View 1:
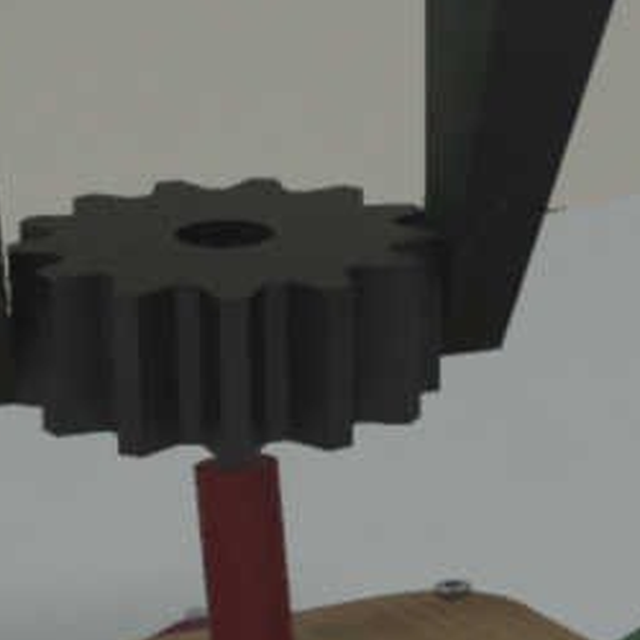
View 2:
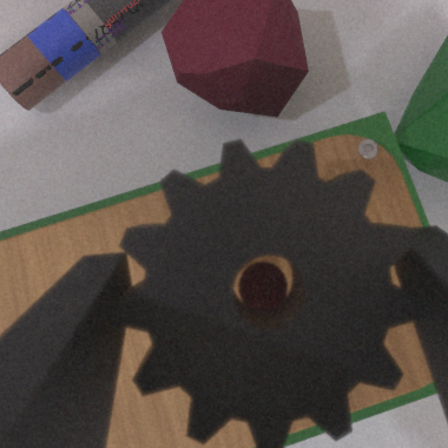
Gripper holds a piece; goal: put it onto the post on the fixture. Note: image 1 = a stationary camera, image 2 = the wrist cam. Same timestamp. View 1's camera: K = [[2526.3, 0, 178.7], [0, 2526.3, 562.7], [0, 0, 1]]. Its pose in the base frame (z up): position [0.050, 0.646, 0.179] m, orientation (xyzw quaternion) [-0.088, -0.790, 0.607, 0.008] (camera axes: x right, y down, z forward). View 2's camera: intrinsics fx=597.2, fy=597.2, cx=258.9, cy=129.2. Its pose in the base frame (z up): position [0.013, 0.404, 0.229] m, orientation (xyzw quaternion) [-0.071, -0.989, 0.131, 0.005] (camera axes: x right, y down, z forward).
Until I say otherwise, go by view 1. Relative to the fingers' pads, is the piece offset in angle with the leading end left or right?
left
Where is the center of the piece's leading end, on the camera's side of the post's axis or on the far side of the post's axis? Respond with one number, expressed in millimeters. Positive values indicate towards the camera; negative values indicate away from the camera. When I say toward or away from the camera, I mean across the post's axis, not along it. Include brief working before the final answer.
Leading end at x=227, y=385, post at x=235, y=462
Gap along the axis ≈ 7.6 mm
Pushed straight on, it lands at x=234, y=460
Its miss has a component of 3.0 px away from the camera
Scale that way ≈ 2.26 px/mm
Offset = 3.0 / 2.26 = 1.3 mm
=> -1.3
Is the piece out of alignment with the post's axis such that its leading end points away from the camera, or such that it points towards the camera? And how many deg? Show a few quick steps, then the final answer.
If it were straight, the piece would be seen about 79° from end-on
It's seen about 71° from end-on
Its upper end leans 79 - 71 = 8° towards the camera, so its leading end points away from the camera
=> away, 8°
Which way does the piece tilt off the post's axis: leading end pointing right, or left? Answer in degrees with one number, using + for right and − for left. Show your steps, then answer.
Leading end at x=227, y=385
10 mm back along its center line: x=225, y=289
If it were straight, that would be at x=218, y=286
The difference has a component of 6.8 px right
At about 10.19 px/mm, that's 6.8 / 10.19 = 0.7 mm
Its upper end leans asin(0.7 / 10) = 4° that way, so its leading end points left
=> -4
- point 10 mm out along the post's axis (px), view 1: x=226, y=364
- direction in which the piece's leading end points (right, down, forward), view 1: [0.03, 0.92, 0.40]
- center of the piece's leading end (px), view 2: x=262, y=277
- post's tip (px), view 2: x=263, y=286
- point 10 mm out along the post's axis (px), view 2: x=262, y=286
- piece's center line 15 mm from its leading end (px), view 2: x=269, y=291
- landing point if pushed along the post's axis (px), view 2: x=262, y=278
